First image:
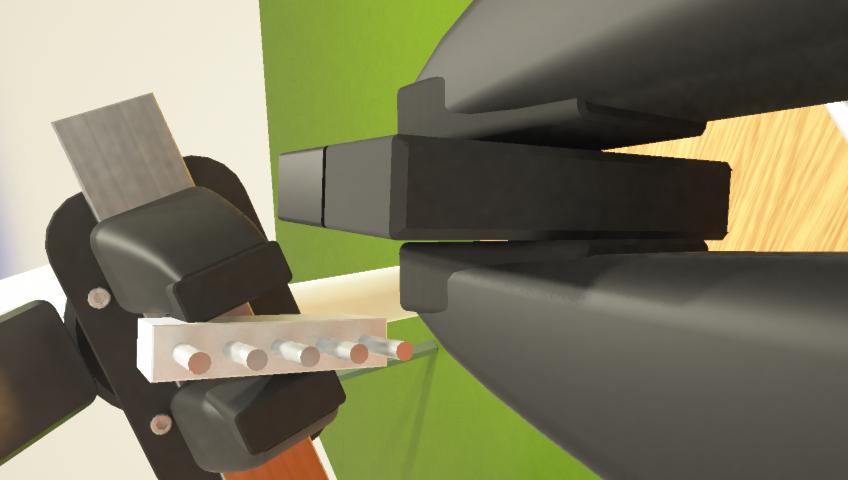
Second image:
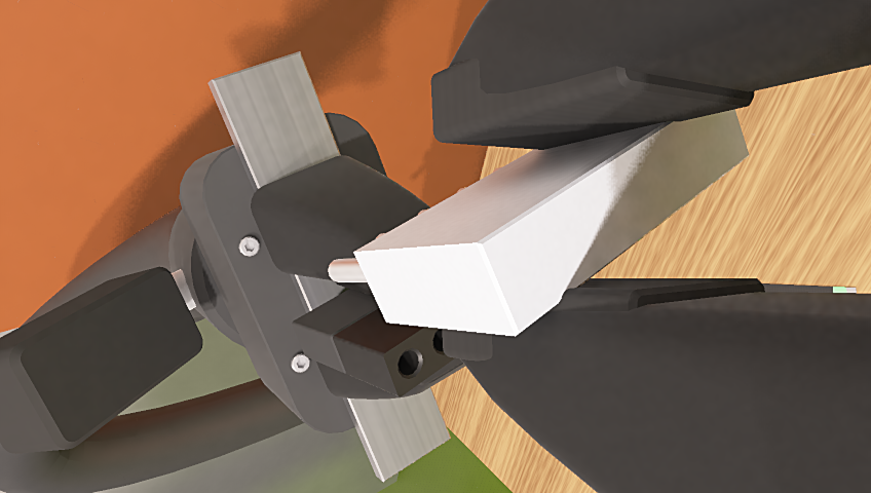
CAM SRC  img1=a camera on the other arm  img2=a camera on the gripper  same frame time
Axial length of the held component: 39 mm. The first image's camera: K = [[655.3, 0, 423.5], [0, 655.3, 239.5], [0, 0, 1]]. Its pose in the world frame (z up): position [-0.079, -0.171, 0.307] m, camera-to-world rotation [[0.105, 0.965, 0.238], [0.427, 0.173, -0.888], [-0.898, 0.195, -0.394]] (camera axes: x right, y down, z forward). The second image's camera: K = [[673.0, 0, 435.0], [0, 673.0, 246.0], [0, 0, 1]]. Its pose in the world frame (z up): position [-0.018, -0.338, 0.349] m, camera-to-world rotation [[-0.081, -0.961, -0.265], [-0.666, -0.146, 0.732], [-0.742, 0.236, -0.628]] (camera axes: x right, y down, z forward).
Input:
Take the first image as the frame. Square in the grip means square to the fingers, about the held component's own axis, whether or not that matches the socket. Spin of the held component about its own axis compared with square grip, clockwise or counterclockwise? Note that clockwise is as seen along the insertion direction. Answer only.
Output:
Counterclockwise
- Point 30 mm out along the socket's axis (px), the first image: (344, 190)
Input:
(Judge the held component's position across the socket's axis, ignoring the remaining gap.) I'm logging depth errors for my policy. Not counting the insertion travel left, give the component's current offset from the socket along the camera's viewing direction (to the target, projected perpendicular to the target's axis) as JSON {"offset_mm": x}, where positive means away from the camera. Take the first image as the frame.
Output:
{"offset_mm": -3}
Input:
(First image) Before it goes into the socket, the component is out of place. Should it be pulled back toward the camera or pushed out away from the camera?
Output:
Pushed out
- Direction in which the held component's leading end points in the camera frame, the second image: [-0.56, 0.04, 0.83]
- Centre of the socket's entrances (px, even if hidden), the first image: (420, 192)
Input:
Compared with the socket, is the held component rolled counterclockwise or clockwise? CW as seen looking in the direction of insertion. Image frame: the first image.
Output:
Counterclockwise
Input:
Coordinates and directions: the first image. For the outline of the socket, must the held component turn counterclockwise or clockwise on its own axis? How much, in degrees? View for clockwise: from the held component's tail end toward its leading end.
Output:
Clockwise, 2°
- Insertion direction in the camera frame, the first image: [0.46, 0.07, -0.88]
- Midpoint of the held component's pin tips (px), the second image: (425, 220)
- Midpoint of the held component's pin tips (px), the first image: (310, 356)
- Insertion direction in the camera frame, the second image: [-0.61, -0.07, 0.79]
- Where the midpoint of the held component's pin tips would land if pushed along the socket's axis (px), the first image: (337, 376)
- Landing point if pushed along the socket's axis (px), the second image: (382, 217)
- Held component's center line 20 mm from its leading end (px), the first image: (273, 345)
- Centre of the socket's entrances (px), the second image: (476, 318)
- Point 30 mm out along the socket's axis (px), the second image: (610, 349)
